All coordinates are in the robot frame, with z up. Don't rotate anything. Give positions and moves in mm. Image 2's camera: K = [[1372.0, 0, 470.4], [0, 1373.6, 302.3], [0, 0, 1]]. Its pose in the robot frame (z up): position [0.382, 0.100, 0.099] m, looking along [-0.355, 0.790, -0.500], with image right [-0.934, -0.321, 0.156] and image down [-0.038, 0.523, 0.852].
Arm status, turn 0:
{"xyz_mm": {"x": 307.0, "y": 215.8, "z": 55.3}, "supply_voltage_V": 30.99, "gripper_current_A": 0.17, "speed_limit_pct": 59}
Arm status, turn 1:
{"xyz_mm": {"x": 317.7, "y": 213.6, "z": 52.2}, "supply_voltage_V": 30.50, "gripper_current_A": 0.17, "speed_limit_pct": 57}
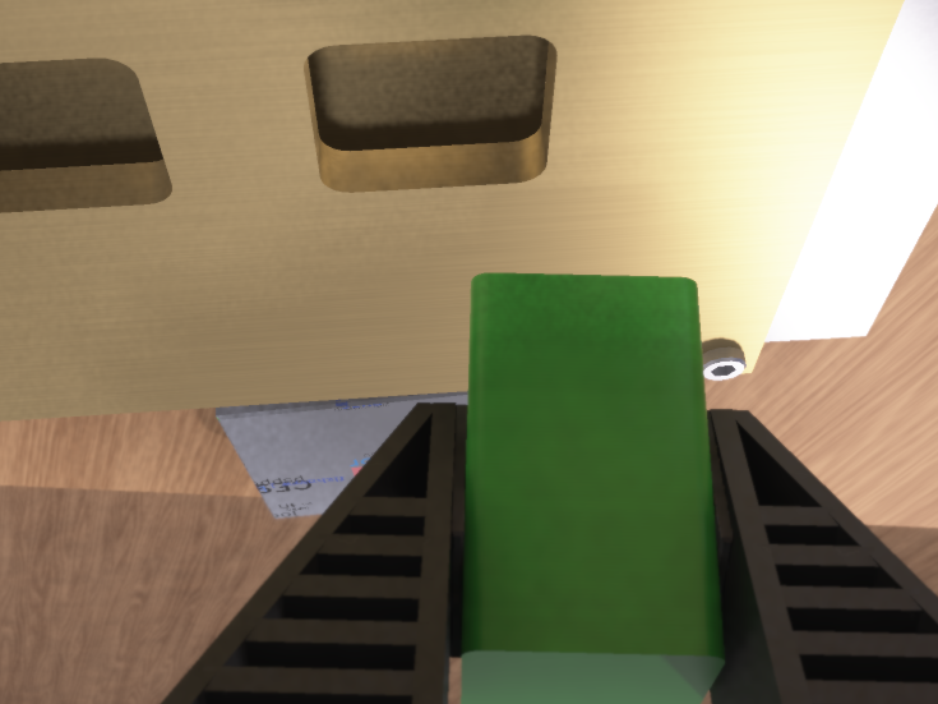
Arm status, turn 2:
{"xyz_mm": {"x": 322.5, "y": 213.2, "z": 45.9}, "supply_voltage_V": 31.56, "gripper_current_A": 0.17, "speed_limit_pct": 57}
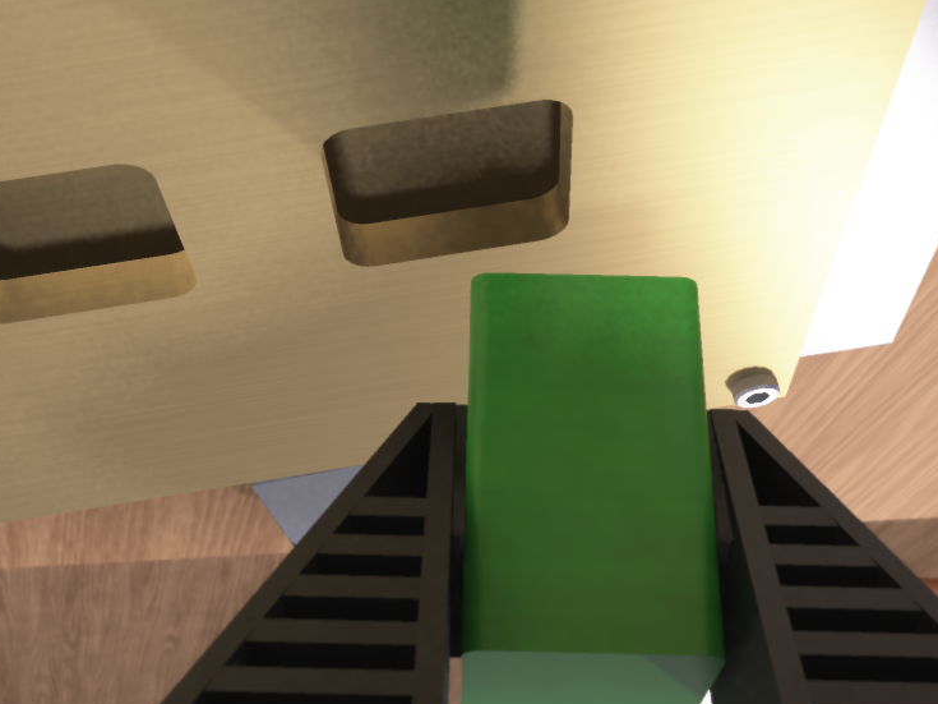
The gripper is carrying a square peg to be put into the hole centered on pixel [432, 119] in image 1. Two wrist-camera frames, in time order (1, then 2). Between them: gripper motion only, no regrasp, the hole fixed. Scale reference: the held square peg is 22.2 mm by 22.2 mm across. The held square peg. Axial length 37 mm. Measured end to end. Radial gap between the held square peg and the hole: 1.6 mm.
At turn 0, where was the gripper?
{"x": 307.0, "y": 215.8, "z": 55.3}

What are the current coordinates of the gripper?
{"x": 322.5, "y": 213.2, "z": 45.9}
